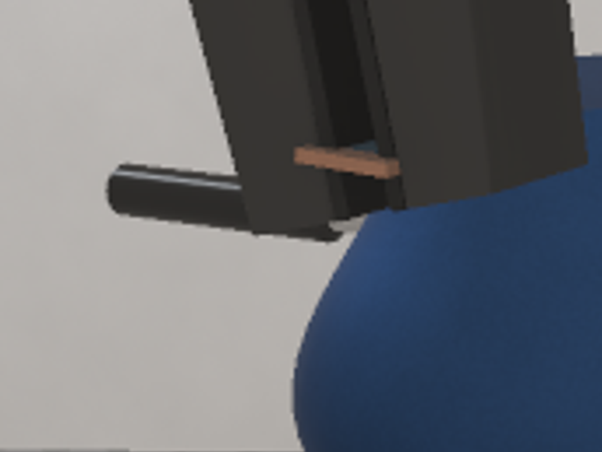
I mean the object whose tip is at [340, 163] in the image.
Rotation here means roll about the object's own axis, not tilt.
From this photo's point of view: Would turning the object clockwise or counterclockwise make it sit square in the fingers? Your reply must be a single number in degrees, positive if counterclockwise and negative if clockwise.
19

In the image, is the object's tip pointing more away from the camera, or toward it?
Toward
